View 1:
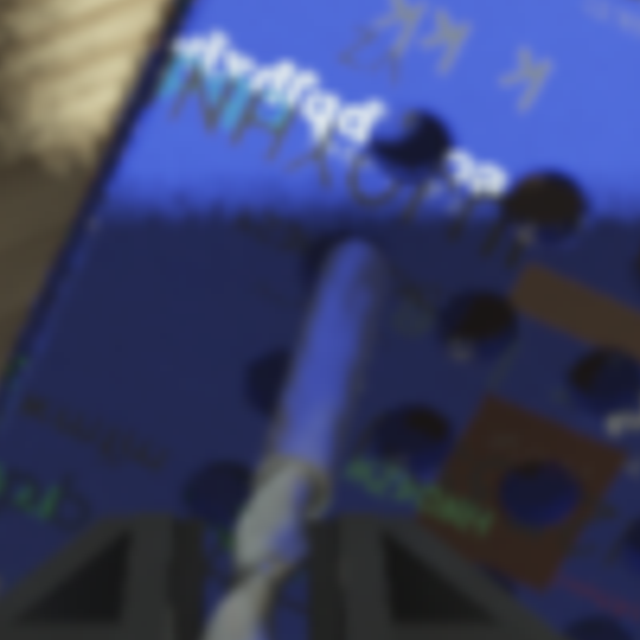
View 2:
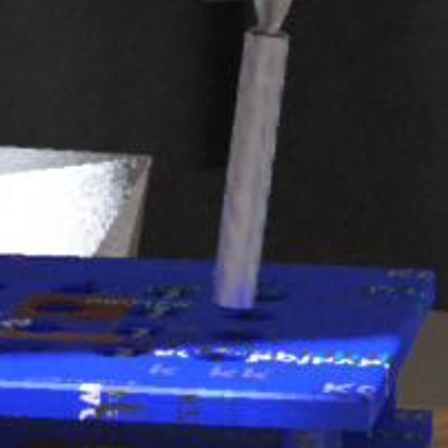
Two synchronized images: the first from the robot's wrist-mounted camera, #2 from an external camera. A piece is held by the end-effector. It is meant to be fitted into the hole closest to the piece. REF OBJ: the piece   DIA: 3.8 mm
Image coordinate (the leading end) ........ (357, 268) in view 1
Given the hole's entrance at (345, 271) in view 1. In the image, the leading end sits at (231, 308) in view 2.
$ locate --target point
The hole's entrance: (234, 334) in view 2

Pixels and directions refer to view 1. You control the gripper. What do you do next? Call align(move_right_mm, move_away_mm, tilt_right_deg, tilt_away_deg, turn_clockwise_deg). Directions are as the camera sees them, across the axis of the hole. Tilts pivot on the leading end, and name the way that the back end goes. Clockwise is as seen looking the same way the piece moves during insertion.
align(-0.7, 1.6, 7, 0, 0)
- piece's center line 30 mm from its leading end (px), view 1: (273, 553)
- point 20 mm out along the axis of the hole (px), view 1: (339, 446)
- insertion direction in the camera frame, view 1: [0.05, -0.58, 0.82]
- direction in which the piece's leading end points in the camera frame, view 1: [0.17, -0.57, 0.80]
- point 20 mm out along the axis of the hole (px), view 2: (237, 108)
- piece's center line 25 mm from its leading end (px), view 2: (268, 25)
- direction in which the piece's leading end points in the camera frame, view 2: [-0.13, 0.99, 0.07]
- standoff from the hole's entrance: 2.6 mm
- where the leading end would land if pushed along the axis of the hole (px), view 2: (231, 338)
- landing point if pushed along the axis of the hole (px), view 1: (358, 247)
